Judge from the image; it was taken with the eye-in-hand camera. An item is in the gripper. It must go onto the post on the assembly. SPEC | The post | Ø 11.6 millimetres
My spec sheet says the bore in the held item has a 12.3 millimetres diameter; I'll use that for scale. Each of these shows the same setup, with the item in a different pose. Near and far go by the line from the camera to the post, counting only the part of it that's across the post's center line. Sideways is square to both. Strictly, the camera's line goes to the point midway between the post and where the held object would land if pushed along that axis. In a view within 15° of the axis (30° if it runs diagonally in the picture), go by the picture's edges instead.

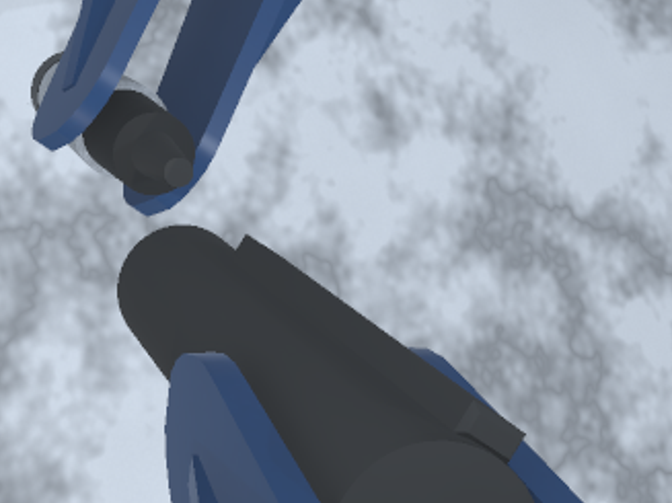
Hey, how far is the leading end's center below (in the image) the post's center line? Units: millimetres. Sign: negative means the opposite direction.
+13.0
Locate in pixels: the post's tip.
(178, 172)

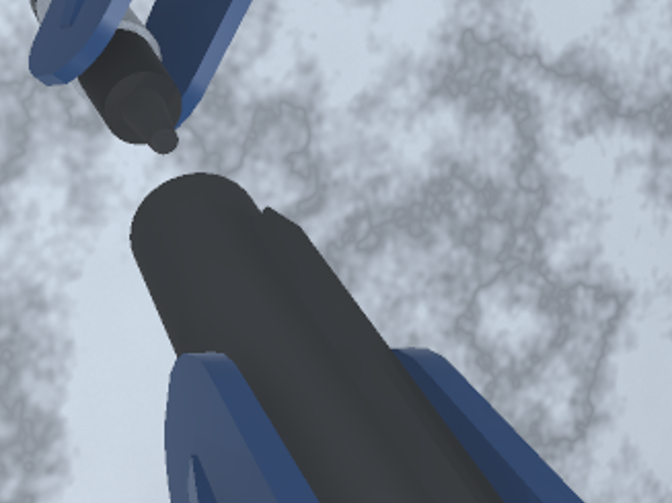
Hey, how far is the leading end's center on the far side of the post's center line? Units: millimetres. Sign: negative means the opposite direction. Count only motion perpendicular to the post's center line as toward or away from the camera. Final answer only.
+4.6
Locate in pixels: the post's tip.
(164, 141)

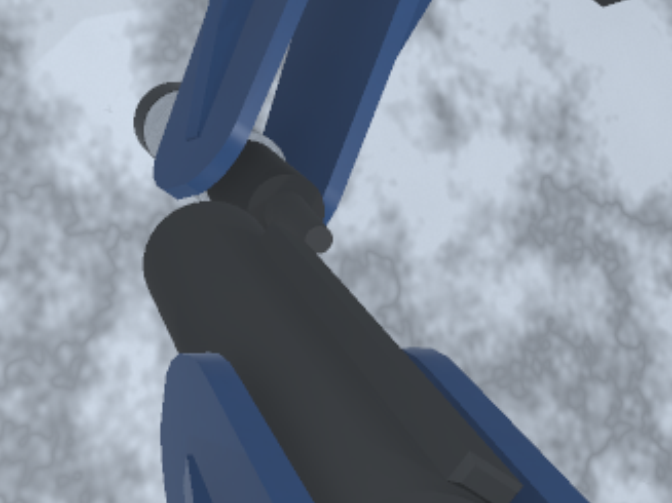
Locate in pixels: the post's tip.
(319, 240)

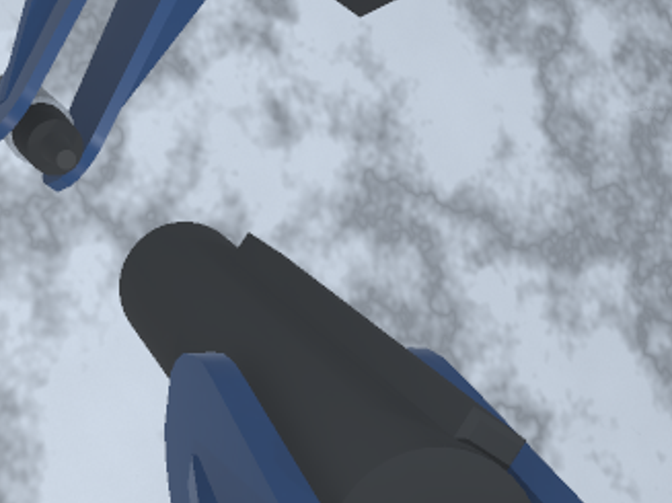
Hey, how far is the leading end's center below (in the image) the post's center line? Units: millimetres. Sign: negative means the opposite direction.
0.0
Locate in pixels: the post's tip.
(66, 159)
